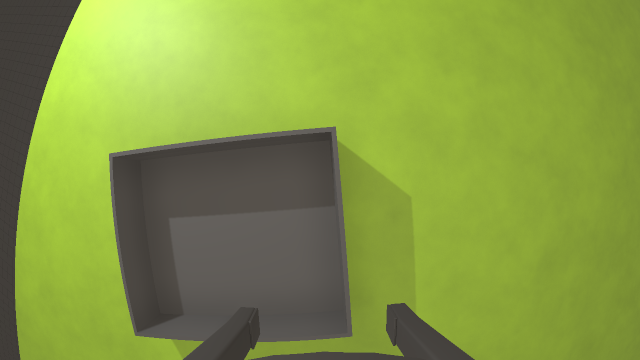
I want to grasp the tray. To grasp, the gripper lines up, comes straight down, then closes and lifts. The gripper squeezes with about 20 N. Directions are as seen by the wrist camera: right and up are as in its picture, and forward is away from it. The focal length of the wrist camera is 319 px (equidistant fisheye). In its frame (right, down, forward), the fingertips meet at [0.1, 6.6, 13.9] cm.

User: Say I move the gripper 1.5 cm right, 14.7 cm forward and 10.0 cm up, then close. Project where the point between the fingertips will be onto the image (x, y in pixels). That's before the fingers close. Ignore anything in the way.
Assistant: [337, 142]

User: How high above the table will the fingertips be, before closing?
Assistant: 2.9 cm

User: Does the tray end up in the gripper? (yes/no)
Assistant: no

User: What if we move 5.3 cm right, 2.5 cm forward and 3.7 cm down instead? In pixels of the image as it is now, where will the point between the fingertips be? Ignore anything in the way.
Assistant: [411, 353]

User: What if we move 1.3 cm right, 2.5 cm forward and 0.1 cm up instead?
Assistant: [345, 299]
